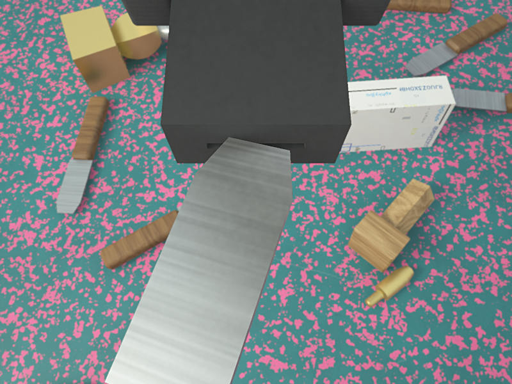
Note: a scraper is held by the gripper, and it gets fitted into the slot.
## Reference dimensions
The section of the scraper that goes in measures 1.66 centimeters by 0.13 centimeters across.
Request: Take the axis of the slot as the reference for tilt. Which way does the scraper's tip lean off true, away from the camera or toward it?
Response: Away
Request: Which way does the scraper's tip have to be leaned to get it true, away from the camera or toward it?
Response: Toward
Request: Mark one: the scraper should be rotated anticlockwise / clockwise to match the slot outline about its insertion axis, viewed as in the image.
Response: clockwise
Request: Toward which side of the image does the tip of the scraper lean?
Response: Right
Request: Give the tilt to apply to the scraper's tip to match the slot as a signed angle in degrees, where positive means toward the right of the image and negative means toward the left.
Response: -19°
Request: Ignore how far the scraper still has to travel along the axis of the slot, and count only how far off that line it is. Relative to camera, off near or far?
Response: Near
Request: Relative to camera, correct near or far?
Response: Far
